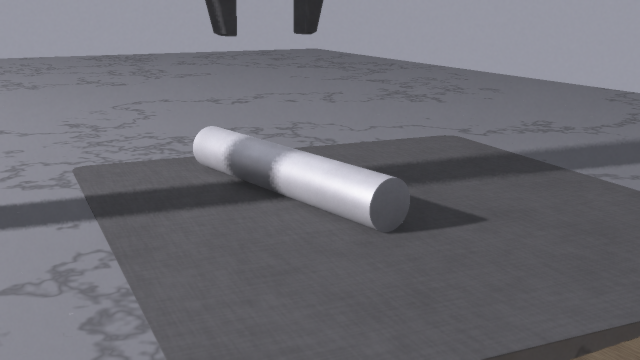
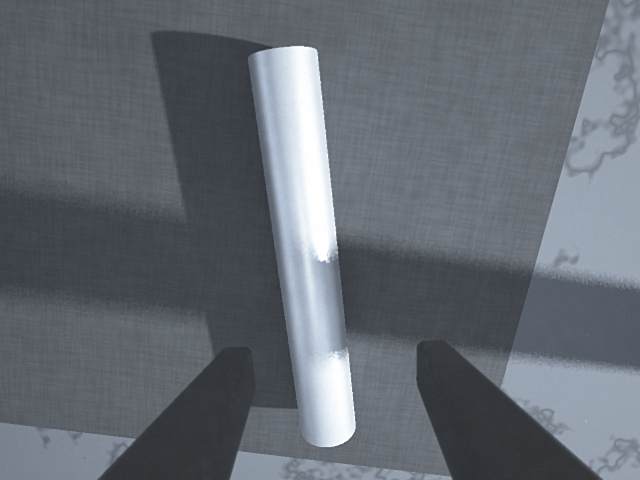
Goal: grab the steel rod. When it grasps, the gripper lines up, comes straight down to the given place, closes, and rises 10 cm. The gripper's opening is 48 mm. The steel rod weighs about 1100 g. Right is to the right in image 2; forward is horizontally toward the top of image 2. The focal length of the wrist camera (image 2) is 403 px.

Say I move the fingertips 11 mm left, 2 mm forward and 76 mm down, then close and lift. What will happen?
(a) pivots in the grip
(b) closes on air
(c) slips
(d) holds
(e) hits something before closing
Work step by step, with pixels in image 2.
Open fingertips: (258, 275) and (359, 271)
Their height above the table: 26 mm
Way in: clear.
The fingers overlap it by 4 mm from their tips.
They meet a corner or a slope.
That's too steep for friction to hold.
Answer: c

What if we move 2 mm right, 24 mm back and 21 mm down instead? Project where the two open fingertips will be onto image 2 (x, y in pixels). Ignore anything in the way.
(272, 395) and (406, 390)
